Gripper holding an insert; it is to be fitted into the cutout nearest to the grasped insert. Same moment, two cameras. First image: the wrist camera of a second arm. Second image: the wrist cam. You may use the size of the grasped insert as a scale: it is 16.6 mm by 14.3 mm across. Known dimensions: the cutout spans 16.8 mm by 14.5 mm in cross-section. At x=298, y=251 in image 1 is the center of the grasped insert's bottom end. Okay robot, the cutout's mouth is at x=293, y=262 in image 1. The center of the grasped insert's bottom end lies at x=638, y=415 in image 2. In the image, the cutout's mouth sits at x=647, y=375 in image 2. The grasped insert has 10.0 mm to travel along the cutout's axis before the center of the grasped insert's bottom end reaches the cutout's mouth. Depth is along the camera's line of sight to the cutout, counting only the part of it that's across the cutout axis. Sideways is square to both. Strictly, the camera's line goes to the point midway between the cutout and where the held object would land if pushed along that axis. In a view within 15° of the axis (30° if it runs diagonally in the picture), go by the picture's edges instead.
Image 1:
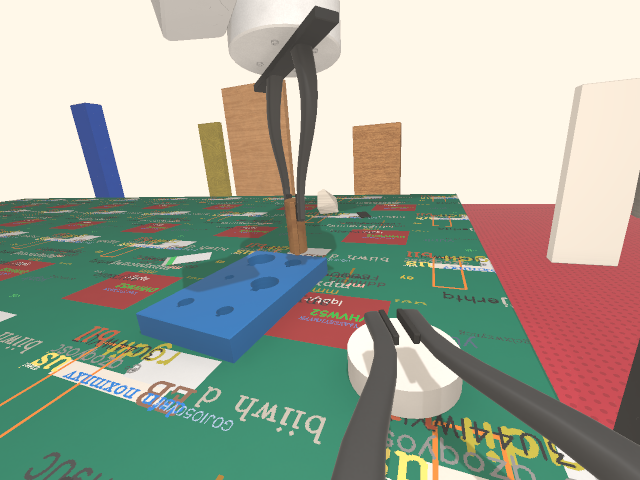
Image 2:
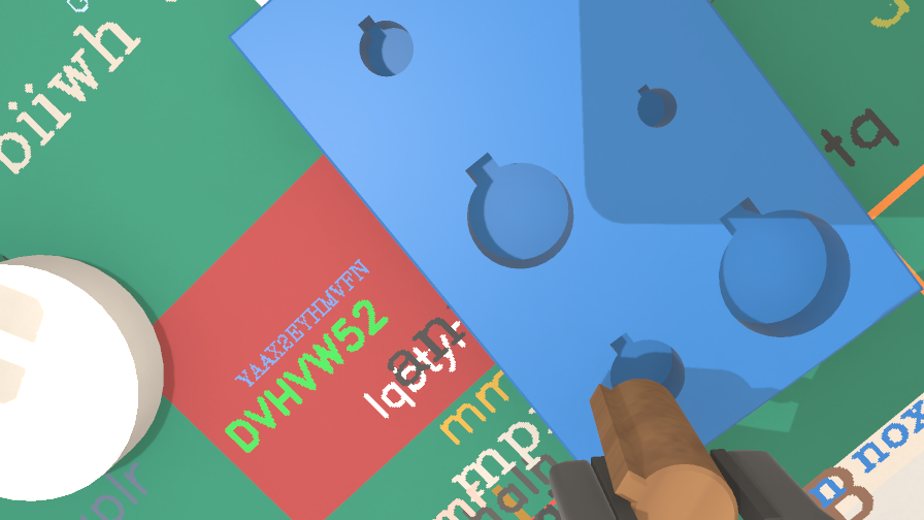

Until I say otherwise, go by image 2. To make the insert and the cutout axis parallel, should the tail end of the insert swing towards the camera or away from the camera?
Away
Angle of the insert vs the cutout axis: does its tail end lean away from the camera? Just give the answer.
No
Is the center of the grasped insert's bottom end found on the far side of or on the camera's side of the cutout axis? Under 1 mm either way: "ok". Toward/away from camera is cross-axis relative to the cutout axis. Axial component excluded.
Far side
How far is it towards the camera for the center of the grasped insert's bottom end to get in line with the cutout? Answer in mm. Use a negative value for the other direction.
+2.3
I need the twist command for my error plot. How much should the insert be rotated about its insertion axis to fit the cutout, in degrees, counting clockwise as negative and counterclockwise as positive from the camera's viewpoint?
-23°
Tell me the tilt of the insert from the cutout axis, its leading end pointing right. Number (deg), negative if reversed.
+1
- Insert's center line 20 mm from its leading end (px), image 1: x=296, y=227
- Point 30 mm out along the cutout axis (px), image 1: x=289, y=227
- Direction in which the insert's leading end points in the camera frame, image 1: [0.07, 0.94, 0.32]
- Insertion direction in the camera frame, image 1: [0.06, 0.96, 0.29]
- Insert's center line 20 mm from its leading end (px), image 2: x=656, y=455
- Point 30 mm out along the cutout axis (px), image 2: x=682, y=432
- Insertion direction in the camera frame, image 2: [0.04, -0.16, 0.99]
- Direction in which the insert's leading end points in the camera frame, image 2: [0.07, -0.13, 0.99]
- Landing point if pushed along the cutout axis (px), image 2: x=630, y=397
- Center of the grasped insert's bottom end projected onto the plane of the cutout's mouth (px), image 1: x=299, y=262
